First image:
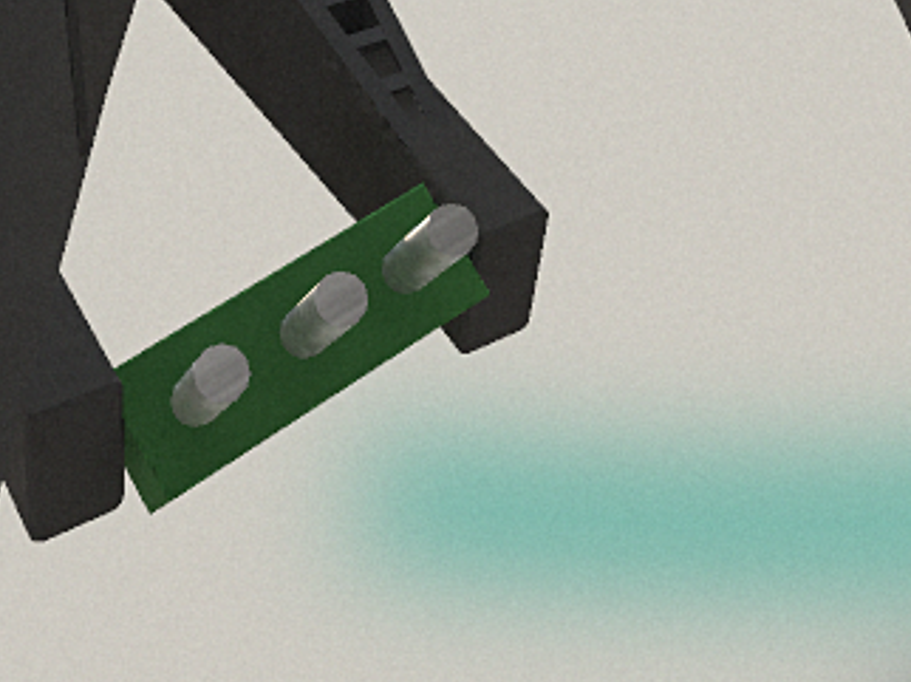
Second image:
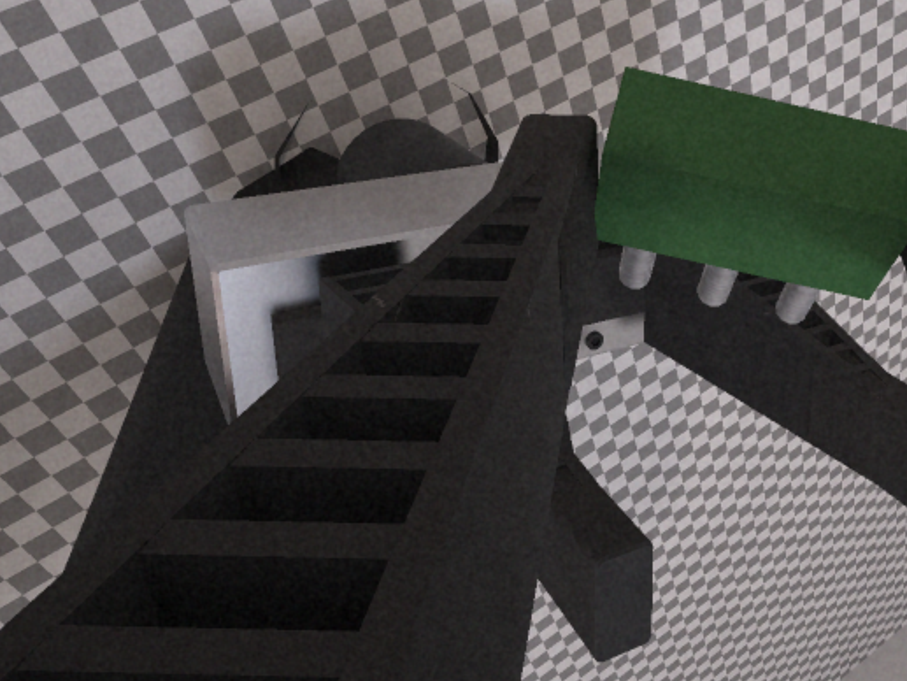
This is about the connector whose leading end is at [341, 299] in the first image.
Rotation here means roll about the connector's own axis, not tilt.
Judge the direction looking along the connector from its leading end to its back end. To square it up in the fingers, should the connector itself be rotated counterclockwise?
no

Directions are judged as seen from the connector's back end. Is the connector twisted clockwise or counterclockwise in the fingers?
clockwise

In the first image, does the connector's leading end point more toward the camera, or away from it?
toward

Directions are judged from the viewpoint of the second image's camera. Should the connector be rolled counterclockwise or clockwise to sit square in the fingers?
counterclockwise

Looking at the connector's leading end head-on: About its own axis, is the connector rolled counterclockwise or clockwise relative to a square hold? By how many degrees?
counterclockwise, 9°
